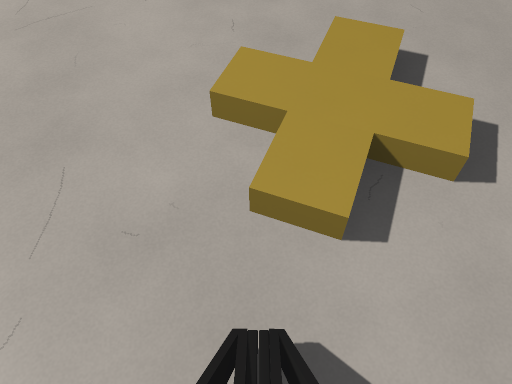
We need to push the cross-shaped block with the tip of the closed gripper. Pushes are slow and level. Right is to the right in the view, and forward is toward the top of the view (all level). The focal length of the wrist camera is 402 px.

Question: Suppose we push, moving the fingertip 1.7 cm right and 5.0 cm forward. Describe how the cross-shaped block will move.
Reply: It slides along with almost no turn.
